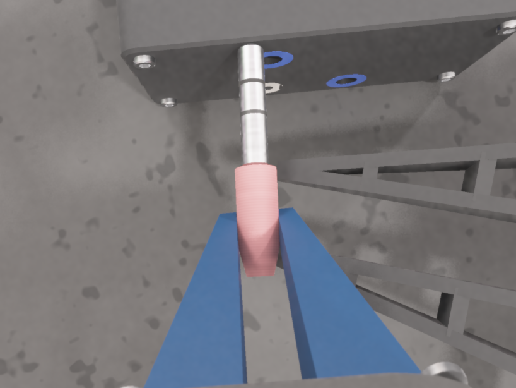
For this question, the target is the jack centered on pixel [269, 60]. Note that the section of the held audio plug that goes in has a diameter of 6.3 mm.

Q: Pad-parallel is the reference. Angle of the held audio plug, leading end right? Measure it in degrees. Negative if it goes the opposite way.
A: 2
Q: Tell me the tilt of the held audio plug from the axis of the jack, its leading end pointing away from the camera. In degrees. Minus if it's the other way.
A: 5
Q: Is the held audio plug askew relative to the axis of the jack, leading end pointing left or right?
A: right
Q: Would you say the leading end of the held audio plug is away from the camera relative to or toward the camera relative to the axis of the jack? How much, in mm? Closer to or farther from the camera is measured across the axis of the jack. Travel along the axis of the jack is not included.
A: toward, 12 mm
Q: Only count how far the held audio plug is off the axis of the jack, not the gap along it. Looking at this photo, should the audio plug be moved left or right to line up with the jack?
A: It should be moved right.
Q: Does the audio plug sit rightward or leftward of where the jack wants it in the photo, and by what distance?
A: Leftward, 5 mm
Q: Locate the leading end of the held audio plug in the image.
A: [250, 47]
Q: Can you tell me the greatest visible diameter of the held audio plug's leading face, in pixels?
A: 18 px
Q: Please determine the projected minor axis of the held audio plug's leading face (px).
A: 8 px
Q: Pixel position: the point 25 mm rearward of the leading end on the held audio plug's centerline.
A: [254, 148]
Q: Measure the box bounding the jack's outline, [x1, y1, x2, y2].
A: [257, 55, 282, 64]
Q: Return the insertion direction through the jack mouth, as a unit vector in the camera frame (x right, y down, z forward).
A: [-0.08, -1.00, 0.01]
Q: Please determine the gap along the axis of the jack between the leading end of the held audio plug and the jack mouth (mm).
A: 0 mm
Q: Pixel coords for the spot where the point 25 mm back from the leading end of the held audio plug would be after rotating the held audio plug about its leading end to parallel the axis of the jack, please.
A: [259, 150]
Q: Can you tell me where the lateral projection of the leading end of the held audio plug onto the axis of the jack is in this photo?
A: [270, 61]
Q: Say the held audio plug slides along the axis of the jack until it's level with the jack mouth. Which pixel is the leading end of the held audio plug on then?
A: [250, 45]
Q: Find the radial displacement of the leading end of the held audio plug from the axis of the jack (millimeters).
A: 13 mm
